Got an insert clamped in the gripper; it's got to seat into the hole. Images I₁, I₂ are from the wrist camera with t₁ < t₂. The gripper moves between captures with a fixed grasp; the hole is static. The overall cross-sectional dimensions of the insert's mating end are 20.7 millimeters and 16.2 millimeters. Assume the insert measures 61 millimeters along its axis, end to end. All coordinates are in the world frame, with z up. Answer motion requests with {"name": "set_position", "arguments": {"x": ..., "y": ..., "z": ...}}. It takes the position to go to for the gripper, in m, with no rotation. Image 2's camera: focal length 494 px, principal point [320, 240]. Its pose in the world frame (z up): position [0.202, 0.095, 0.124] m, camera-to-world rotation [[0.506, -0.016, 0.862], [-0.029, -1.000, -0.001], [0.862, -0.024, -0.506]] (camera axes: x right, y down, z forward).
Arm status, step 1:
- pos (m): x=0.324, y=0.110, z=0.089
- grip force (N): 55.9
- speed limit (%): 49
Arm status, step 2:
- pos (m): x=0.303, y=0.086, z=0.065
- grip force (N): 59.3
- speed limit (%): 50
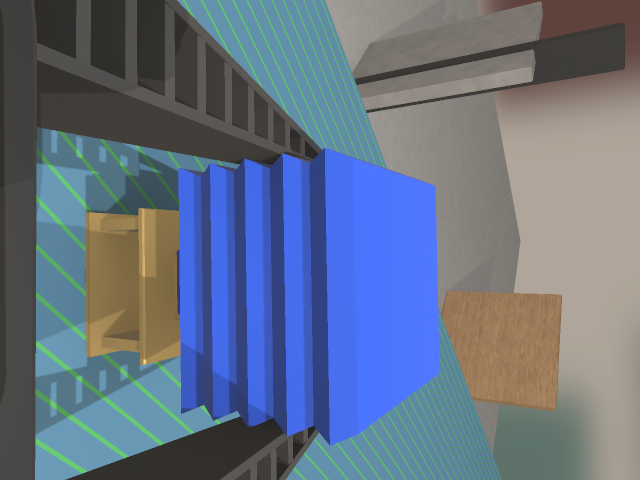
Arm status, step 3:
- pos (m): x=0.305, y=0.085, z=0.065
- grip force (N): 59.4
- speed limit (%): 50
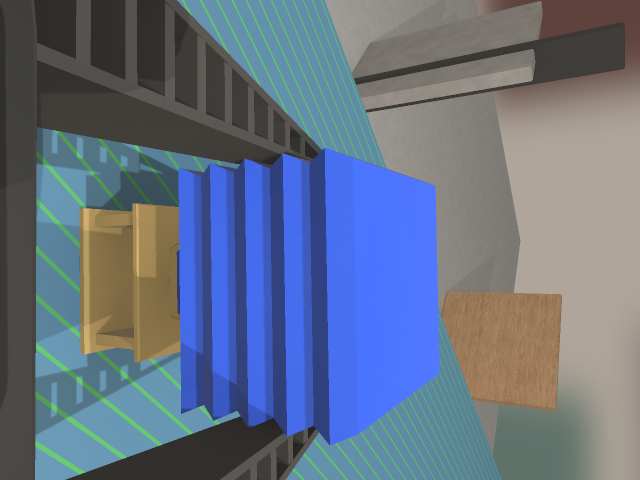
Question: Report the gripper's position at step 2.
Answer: x=0.303, y=0.086, z=0.065
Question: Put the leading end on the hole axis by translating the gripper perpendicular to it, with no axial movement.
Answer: {"name": "set_position", "arguments": {"x": 0.305, "y": 0.085, "z": 0.065}}
